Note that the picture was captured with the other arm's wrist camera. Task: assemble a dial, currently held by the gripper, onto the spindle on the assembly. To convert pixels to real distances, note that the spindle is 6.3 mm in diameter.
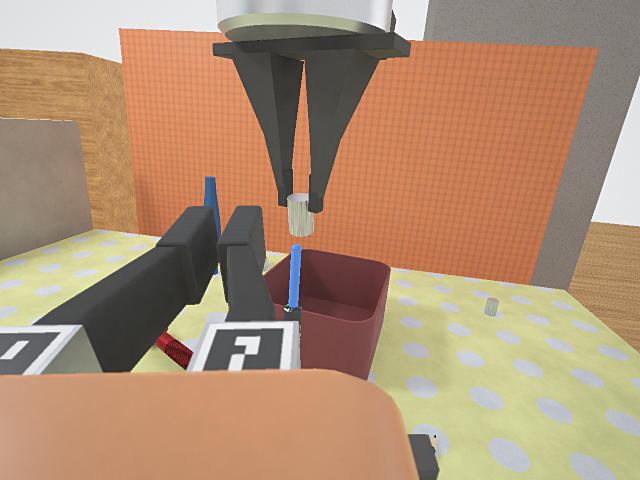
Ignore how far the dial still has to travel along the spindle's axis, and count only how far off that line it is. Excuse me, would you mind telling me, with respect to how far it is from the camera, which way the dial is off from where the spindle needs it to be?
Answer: Too near the camera

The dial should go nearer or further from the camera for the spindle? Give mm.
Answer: Further, 7.9 mm.

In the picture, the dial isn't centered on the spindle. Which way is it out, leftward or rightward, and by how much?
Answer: Rightward, 2.5 mm

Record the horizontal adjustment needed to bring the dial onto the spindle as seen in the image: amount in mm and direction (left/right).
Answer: 2.5 mm left

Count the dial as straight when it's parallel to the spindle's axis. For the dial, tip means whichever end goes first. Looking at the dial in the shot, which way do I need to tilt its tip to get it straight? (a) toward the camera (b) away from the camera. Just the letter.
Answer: a

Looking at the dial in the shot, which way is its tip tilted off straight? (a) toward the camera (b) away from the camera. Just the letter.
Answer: b

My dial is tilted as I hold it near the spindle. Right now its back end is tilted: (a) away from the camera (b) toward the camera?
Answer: b

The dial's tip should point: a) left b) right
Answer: a
